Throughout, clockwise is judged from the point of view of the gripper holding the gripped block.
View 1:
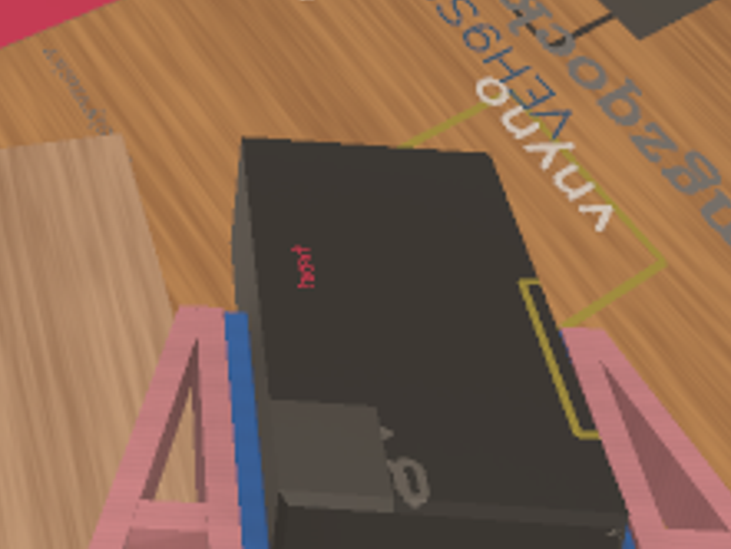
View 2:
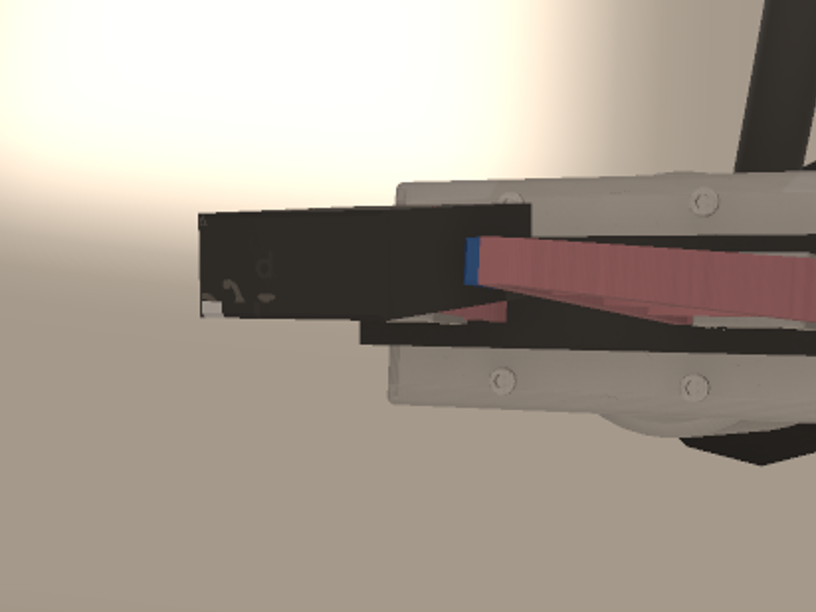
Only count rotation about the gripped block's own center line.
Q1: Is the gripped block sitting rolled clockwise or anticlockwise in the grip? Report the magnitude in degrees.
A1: 0°

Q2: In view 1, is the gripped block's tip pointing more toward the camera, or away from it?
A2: away
